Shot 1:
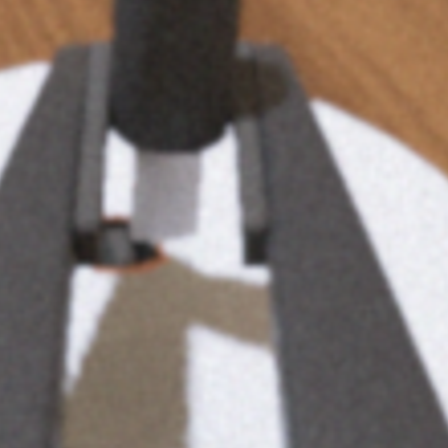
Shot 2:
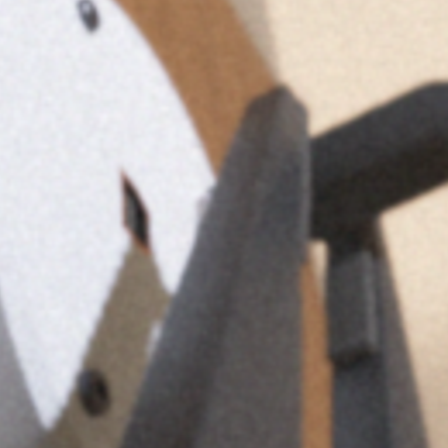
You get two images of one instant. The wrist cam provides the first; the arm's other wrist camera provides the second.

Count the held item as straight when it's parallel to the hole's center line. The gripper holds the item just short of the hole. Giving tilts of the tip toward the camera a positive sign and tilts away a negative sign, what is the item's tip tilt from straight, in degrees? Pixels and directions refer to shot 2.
-4°
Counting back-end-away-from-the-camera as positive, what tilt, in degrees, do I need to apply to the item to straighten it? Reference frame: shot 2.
4 degrees
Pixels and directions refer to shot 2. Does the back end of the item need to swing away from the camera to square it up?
Yes
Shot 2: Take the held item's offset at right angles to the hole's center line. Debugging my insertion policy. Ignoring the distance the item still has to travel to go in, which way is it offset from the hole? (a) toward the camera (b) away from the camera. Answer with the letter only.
a
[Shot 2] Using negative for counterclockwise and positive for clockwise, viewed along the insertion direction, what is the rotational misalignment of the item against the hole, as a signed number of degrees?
+16°
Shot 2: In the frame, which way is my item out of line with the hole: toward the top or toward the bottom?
bottom
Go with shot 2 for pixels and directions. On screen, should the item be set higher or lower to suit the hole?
higher
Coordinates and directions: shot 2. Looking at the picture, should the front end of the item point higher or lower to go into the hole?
higher
